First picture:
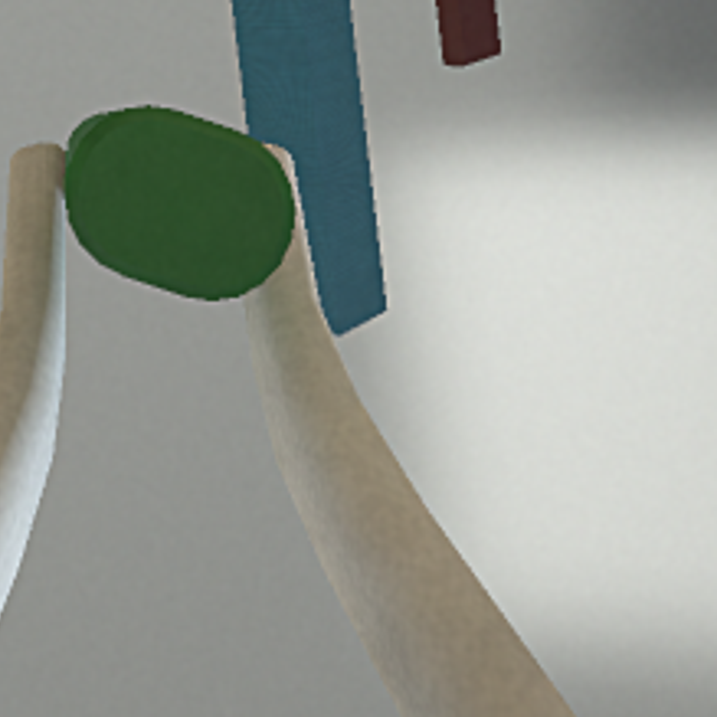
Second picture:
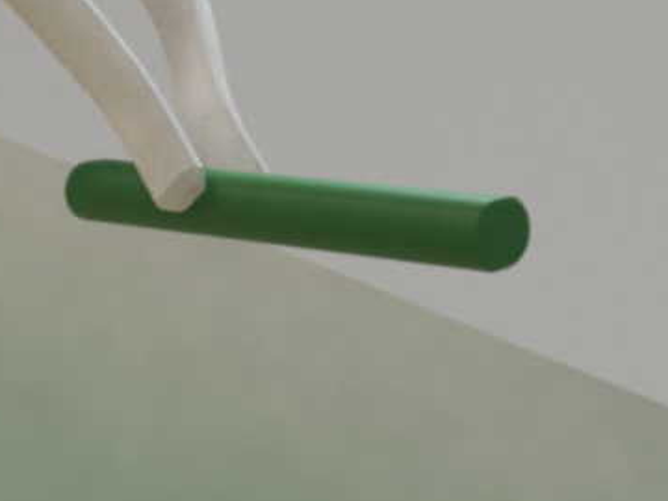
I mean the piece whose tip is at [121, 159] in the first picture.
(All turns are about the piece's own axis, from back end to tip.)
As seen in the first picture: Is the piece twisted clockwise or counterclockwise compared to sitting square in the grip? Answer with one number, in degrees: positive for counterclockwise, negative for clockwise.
-18
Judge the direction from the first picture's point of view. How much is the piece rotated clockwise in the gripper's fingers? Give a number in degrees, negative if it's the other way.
18
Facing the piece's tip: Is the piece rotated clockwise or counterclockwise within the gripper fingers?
Counterclockwise
